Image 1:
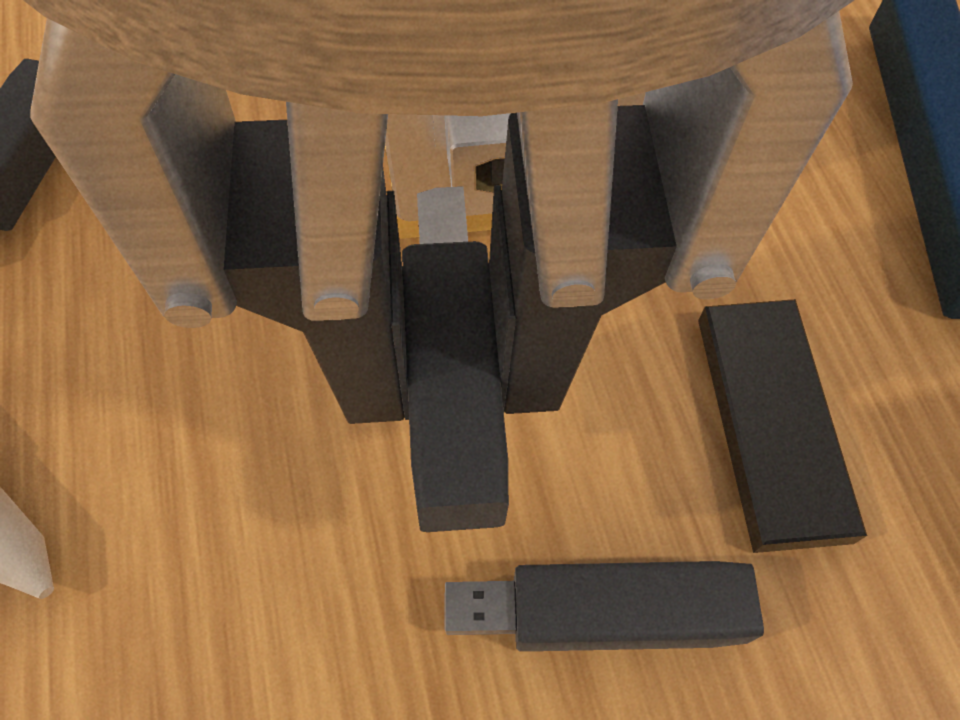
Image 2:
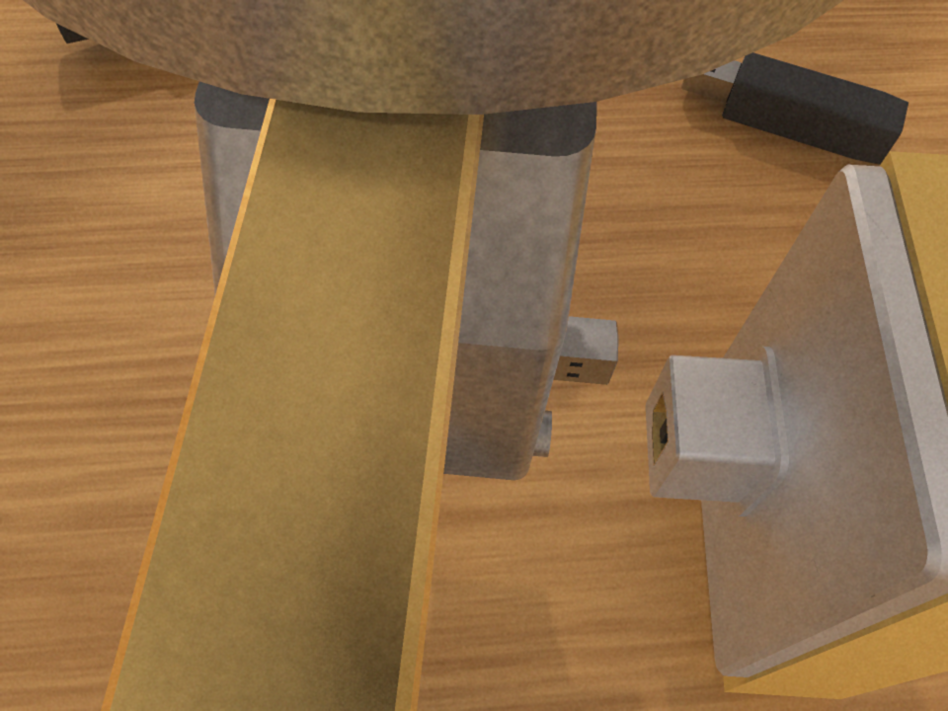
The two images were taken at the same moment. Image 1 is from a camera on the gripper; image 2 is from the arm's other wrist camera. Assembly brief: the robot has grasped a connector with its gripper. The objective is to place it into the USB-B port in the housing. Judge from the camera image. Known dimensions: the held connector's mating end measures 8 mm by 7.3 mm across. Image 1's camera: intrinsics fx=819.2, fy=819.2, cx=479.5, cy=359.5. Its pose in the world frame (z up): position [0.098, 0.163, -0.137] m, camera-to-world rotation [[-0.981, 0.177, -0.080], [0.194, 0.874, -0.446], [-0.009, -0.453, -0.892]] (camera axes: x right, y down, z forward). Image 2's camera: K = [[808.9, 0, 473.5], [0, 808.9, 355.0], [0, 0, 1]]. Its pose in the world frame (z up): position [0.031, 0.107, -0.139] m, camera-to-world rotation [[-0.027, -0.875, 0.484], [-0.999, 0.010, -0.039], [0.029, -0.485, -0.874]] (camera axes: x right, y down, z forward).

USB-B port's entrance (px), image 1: [499, 175]
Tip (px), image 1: [440, 202]
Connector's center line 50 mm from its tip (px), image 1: [461, 504]
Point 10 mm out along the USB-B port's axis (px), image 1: [506, 223]
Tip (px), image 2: [613, 351]
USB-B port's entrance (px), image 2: [659, 427]
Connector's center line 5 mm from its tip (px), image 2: [580, 348]
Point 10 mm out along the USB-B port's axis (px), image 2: [590, 423]
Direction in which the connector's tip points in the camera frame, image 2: [1.00, 0.09, -0.02]
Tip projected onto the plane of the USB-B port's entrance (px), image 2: [660, 354]
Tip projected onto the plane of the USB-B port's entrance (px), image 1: [436, 168]
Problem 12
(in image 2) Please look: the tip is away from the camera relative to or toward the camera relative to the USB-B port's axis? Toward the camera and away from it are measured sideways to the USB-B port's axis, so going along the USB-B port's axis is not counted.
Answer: Away
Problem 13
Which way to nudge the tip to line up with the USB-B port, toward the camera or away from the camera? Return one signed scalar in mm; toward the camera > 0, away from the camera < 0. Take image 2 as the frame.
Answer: 1.9
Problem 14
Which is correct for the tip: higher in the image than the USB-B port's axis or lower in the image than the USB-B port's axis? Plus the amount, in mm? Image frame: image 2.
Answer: Higher, 10.7 mm
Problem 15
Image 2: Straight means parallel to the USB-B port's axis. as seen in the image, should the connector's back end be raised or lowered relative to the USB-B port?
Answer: it should be lowered.
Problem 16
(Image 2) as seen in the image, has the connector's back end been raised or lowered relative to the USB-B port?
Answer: it's been raised.
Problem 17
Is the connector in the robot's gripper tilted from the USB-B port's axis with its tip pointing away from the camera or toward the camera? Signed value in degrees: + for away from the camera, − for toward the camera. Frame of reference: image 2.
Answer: -1
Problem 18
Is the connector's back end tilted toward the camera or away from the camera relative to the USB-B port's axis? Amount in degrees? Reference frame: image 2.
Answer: Away, 1 degree
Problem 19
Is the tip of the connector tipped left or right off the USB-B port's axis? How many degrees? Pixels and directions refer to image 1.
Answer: Right, 2 degrees
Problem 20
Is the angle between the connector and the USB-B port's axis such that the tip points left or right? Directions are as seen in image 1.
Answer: Right
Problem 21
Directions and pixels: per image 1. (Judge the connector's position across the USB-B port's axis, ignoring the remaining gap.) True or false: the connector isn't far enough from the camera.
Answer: True
